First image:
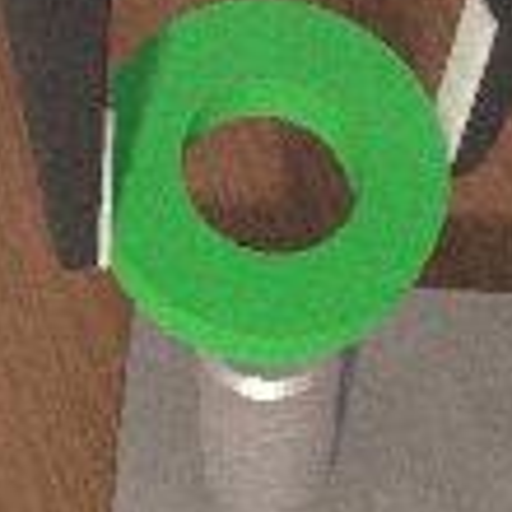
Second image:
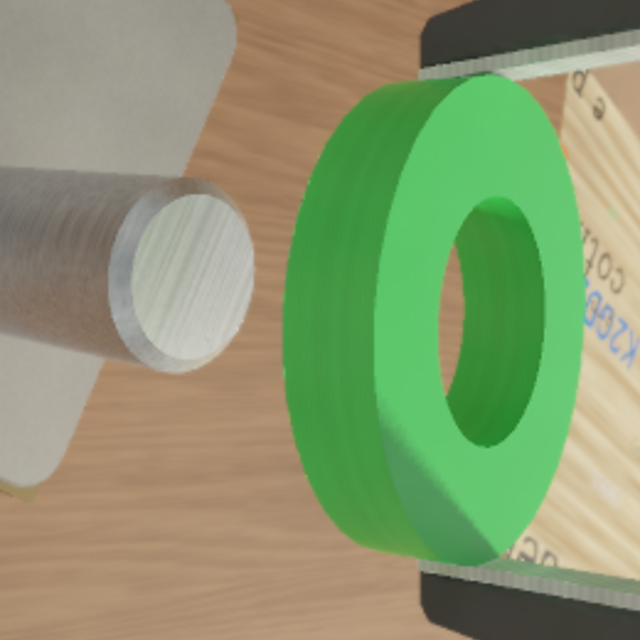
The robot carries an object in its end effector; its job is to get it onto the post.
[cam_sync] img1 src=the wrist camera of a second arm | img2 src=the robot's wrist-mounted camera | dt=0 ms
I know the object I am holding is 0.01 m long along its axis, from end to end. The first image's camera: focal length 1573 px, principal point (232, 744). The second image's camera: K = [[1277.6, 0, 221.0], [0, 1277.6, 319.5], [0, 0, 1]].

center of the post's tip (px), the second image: (195, 277)
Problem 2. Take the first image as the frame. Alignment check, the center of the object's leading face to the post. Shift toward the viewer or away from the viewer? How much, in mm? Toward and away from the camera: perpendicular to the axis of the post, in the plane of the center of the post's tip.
0.1 mm toward
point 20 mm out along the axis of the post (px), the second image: (315, 294)
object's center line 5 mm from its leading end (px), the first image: (268, 181)
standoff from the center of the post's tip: 34.0 mm
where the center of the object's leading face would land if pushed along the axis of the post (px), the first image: (263, 323)
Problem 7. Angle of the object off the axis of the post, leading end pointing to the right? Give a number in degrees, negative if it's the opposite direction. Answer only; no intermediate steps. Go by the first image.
-7
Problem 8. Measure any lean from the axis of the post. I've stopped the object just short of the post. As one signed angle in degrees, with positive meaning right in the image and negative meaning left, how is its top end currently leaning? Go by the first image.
7°
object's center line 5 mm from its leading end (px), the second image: (453, 319)
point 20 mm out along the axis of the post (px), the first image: (271, 255)
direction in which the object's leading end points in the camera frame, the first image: [-0.11, 0.13, 0.99]
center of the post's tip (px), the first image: (269, 323)
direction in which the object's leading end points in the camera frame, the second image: [-0.80, -0.05, 0.60]
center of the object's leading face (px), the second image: (410, 317)
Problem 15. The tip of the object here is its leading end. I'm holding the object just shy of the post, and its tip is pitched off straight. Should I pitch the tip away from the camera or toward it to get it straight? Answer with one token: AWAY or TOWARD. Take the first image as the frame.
TOWARD
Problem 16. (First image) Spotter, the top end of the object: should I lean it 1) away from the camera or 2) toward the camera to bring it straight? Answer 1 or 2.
1
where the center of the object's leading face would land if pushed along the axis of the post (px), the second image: (191, 285)
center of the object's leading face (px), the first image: (264, 198)
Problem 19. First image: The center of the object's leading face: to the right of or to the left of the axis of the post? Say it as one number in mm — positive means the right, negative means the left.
-1.1
